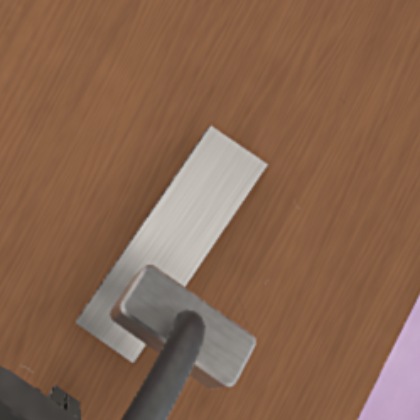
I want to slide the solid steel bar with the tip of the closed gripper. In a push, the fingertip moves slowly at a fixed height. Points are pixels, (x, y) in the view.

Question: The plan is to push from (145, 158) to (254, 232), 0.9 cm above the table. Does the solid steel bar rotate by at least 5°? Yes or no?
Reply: Yes
